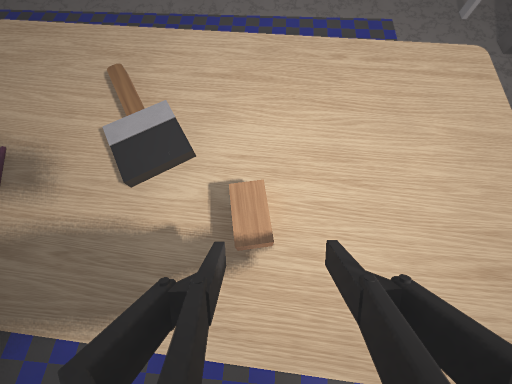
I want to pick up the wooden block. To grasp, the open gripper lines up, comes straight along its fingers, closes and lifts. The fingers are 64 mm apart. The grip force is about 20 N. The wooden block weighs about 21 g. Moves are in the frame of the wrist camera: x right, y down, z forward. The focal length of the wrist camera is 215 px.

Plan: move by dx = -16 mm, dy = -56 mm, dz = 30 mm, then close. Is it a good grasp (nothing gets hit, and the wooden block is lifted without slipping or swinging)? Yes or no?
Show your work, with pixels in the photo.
Open fingertips: (210, 171) and (292, 170)
Their height above the table: 37 mm
Way in: clear.
Between the pads: nothing. They close 11 mm short of it.
Answer: No

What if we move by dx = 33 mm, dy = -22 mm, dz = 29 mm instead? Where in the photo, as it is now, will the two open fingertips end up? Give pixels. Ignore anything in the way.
(273, 215) and (356, 213)

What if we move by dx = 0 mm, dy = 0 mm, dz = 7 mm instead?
(227, 251) and (322, 250)
